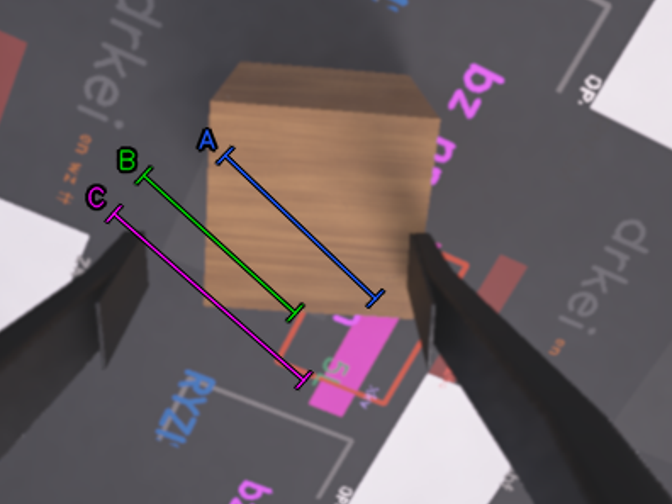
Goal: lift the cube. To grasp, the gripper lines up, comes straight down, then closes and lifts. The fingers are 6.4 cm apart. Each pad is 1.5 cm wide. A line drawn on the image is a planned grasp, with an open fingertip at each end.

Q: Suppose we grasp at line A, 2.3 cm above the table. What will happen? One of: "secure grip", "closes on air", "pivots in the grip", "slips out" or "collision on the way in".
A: collision on the way in
